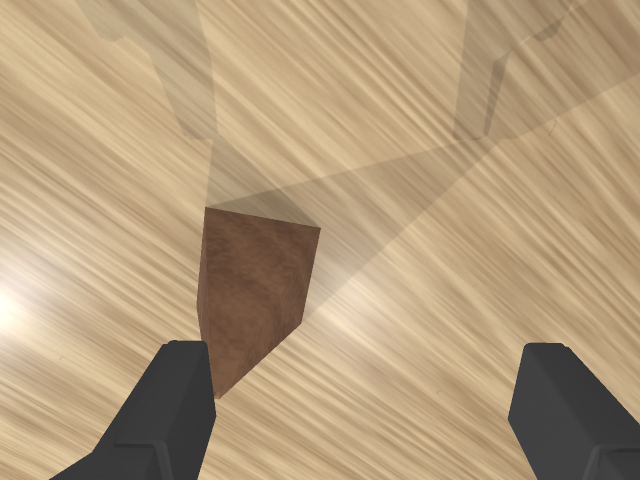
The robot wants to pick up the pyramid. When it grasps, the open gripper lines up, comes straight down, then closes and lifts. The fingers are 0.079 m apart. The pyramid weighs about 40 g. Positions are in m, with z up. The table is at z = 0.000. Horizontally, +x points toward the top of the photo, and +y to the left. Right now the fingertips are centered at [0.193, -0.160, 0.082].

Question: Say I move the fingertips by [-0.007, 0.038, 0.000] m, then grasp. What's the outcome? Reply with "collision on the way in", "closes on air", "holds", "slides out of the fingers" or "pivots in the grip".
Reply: closes on air

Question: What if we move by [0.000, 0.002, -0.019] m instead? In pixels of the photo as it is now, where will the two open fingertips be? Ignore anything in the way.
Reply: [220, 336] and [481, 338]

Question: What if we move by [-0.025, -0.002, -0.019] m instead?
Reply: [240, 401] and [484, 403]

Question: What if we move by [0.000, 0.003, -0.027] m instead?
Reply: [223, 322] and [471, 324]

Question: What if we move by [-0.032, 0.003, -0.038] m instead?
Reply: [236, 376] and [448, 378]

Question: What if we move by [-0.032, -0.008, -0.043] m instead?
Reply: [268, 369] and [475, 371]
